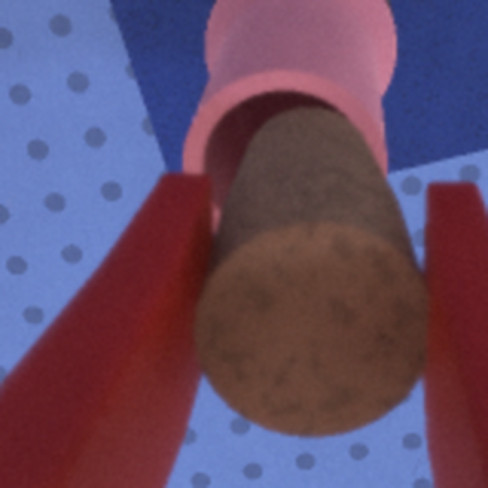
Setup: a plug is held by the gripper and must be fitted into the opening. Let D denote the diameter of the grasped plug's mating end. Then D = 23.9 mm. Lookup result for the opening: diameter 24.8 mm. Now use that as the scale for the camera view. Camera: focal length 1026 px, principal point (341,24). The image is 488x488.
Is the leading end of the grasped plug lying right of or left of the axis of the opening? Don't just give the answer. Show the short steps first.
Leading end at (309,168), opening at (285,168)
Gap along the axis ≈ 1.9 mm
Pushed straight in, it lands at (309,162)
Its miss has a component of 23.6 px right
Scale that way ≈ 6.68 px/mm
Offset = 23.6 / 6.68 = 3.5 mm
So: Right

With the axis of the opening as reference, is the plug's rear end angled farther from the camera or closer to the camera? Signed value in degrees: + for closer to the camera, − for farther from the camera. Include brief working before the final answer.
If it were straight, the plug would be seen about 24° from end-on
It's seen about 22° from end-on
Its rear end leans 24 - 22 = 2° closer to the camera, so its leading end points farther from the camera
So: +2

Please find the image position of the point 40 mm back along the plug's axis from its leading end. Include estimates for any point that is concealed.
(314,308)

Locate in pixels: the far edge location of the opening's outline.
(277,242)

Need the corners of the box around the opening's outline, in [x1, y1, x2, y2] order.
[202, 90, 367, 242]

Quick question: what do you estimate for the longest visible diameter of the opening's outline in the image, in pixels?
165 px

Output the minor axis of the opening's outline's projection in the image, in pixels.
152 px
